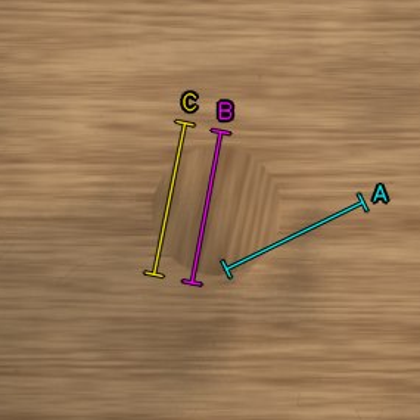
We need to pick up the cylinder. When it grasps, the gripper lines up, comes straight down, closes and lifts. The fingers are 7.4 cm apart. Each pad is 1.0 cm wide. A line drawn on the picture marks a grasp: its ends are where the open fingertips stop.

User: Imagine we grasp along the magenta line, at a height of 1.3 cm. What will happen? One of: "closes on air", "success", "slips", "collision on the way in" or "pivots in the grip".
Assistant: success
